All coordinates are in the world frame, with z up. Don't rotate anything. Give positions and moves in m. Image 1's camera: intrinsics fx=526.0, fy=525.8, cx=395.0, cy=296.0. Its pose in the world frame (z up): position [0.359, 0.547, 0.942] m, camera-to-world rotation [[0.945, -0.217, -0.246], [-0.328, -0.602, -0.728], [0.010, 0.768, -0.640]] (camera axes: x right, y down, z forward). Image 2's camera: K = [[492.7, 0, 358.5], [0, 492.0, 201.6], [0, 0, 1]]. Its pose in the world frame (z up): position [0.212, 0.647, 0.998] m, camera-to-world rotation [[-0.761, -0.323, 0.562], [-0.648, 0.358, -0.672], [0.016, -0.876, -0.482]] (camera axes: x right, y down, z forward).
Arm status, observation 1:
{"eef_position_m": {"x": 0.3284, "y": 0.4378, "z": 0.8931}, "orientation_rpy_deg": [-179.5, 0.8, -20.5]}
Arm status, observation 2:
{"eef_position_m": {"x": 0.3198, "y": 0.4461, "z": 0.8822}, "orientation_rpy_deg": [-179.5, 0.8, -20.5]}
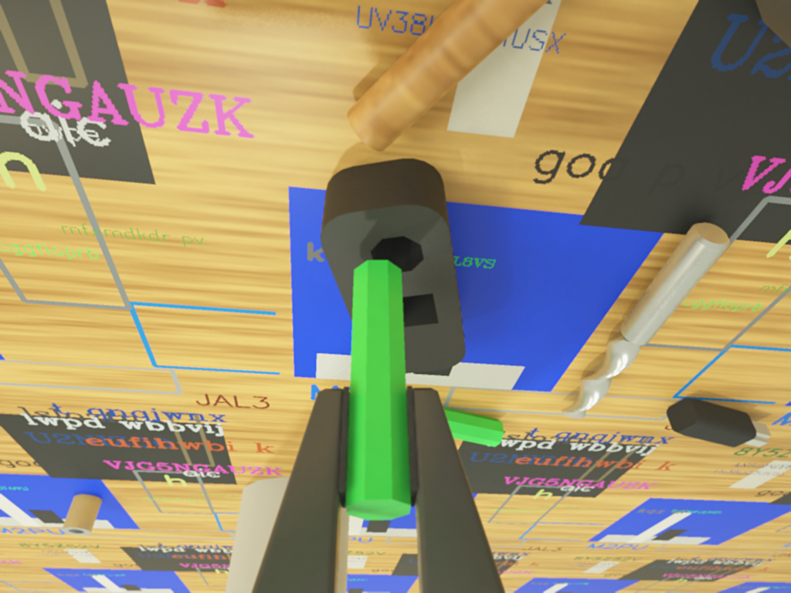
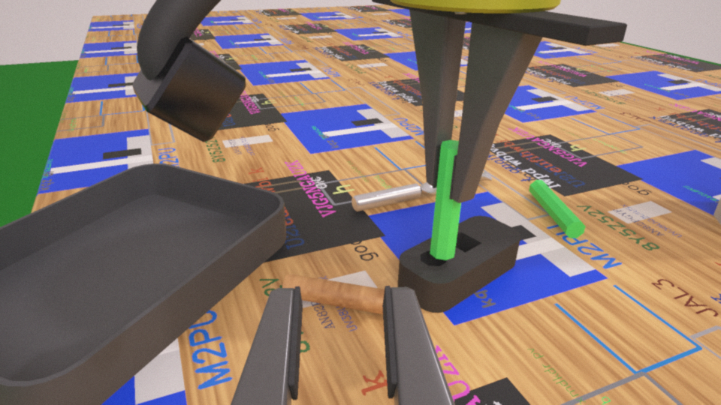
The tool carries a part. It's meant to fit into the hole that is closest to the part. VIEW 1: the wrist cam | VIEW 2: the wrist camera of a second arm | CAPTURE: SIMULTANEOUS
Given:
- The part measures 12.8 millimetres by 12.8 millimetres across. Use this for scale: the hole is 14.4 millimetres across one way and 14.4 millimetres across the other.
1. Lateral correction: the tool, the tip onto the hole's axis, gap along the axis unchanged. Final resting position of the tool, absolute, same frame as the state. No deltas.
{"x": 0.3254, "y": 0.4455, "z": 0.8822}
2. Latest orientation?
[-179.5, 0.8, -20.5]
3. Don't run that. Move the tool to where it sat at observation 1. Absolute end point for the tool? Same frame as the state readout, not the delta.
{"x": 0.3284, "y": 0.4378, "z": 0.8931}
